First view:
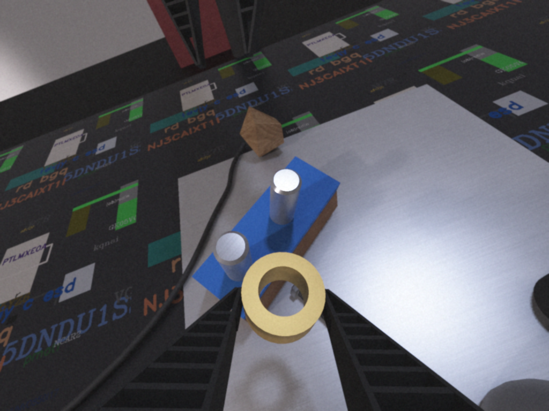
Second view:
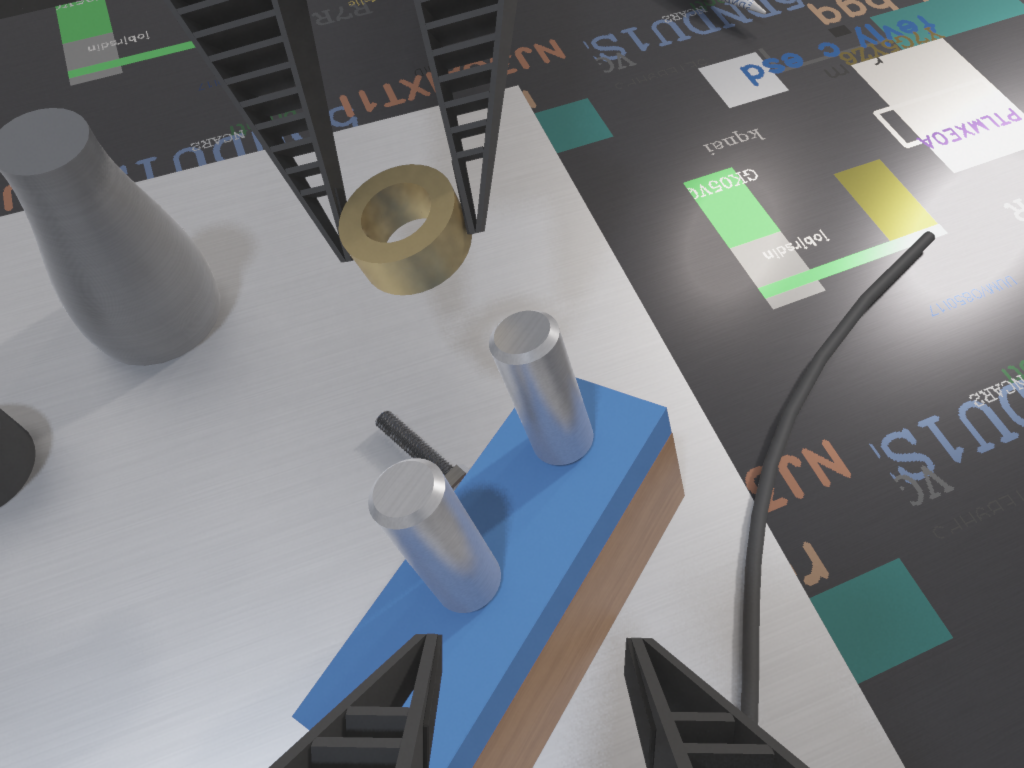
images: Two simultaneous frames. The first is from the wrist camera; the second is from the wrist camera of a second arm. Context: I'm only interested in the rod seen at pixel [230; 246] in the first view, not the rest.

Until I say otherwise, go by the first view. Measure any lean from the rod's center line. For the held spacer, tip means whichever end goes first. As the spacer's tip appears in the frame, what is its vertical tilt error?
Tip tilted down

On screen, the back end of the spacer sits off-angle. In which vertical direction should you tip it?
Down

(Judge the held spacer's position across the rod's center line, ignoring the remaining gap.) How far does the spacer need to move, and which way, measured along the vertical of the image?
29 mm toward the top

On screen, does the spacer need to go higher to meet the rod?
Yes

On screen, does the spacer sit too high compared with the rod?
No

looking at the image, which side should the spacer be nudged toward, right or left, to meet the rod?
left
